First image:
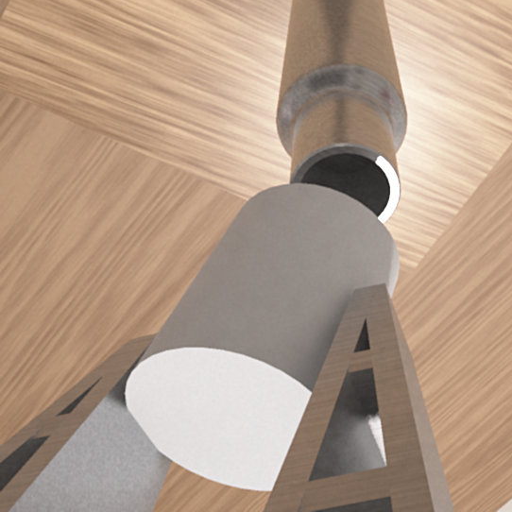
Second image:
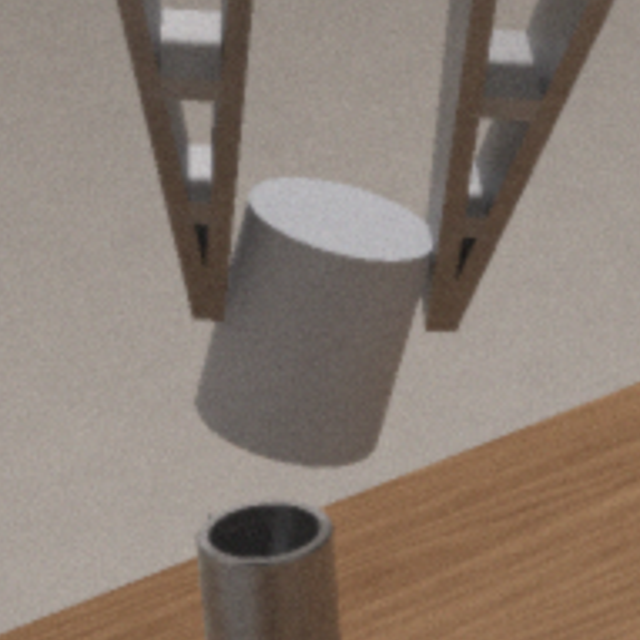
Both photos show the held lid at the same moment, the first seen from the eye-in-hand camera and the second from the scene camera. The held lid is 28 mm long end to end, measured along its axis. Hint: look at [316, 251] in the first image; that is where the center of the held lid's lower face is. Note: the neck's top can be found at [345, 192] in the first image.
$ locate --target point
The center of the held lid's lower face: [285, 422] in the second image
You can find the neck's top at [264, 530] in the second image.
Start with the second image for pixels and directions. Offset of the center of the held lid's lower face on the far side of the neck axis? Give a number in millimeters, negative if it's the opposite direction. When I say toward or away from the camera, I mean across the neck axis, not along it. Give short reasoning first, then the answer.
The second image: leading end at [285, 422], neck at [264, 530]
The first image: leading end at [316, 251], neck at [345, 192]
Let g be the gap along the axis, d the offset away from the second image's camera, and s the offset to the right in the second image
s ≈ 3.9 mm
In the second image it looks 13.1 mm out along the axis: 0.88 g + 0.47 d = 13.1
In the first image it looks 7.9 mm out along the axis: 0.52 g + 0.81 d + 0.27 s = 7.9
Solving: g = 15.8 mm, d = -1.7 mm
So: -1.7

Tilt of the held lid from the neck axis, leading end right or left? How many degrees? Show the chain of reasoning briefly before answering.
Leading end at [285, 422]
20 mm back along its center line: [325, 279]
If it were straight, that would be at [273, 275]
The difference has a component of 51.3 px right
At about 8.15 px/mm, that's 51.3 / 8.15 = 6.3 mm
Its tail end leans asin(6.3 / 20) = 18° that way, so its leading end points left
So: Left, 18°
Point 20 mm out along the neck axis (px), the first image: [348, 270]
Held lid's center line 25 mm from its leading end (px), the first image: [245, 398]
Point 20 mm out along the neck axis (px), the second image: [251, 389]
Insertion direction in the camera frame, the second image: [0.04, 0.94, 0.34]
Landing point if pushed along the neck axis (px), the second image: [295, 533]
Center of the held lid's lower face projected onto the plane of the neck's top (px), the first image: [318, 191]

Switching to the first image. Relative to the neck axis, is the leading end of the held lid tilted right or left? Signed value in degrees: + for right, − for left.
17
